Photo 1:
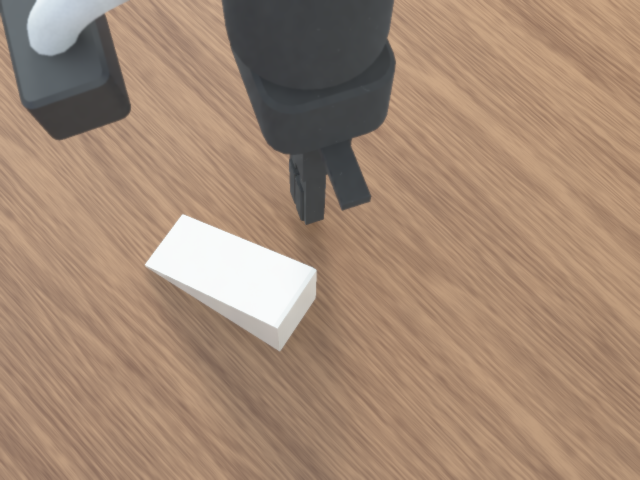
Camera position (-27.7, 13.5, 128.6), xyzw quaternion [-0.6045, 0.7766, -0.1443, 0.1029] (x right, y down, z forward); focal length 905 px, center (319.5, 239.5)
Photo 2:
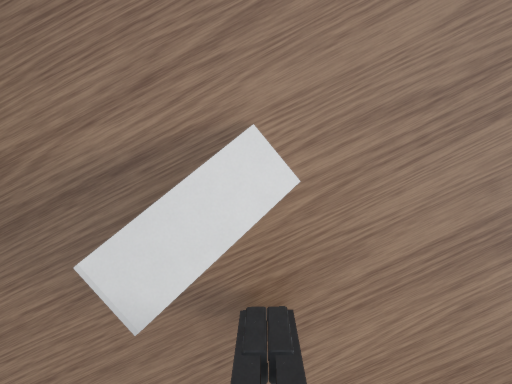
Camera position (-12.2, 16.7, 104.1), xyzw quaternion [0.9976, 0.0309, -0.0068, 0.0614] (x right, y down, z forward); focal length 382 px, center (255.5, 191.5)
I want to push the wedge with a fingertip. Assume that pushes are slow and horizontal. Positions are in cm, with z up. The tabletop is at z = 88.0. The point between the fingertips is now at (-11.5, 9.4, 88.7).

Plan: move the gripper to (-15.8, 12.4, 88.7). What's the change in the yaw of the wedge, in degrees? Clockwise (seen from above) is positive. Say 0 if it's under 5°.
31
